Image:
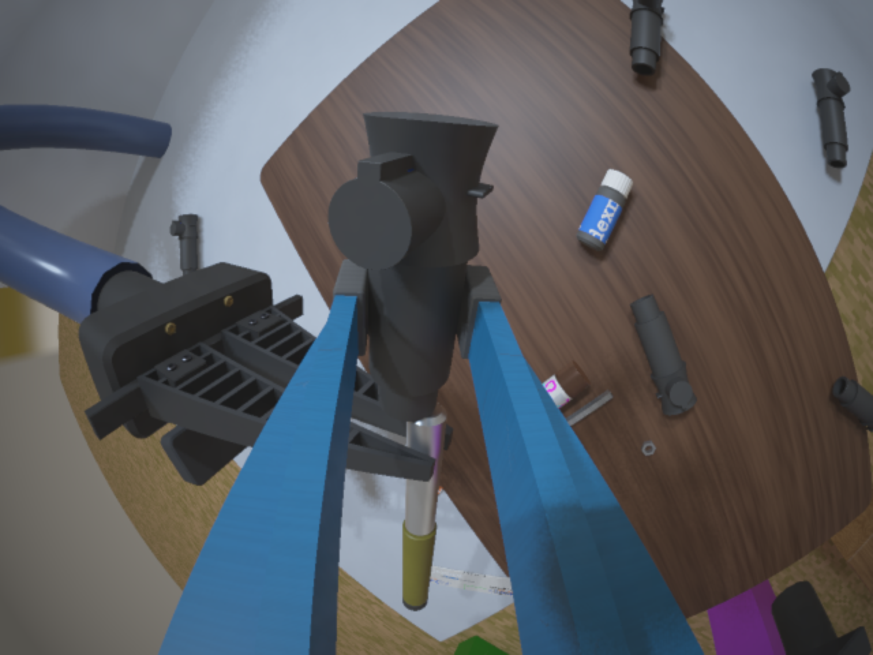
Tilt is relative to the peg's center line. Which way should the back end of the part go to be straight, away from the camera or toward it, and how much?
Away from the camera, 10 degrees.

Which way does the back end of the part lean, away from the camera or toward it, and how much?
Toward the camera, 10 degrees.

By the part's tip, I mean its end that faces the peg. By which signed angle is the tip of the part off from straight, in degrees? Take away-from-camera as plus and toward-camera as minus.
+10°

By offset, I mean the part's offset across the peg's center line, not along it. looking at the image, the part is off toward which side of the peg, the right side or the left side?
the left side

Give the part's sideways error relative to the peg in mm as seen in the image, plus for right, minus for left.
-6.1 mm

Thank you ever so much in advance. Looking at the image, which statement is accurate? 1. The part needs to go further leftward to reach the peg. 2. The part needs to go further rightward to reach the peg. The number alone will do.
2

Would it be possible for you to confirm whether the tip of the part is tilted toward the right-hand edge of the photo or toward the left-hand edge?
It is tilted toward the left-hand edge.

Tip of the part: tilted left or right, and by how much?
Left by 2°

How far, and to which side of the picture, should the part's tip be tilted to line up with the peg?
2° to the right

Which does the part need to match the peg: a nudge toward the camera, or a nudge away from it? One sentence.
It needs a nudge toward the camera.

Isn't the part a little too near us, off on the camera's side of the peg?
No

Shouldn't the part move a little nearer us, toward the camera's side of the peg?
Yes
